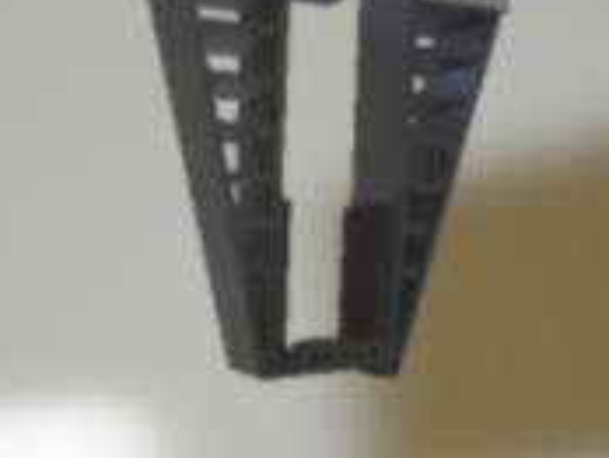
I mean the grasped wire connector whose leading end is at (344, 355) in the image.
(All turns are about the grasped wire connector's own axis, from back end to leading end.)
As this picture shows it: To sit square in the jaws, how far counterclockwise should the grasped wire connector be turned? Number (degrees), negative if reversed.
-4
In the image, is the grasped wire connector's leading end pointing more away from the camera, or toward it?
toward
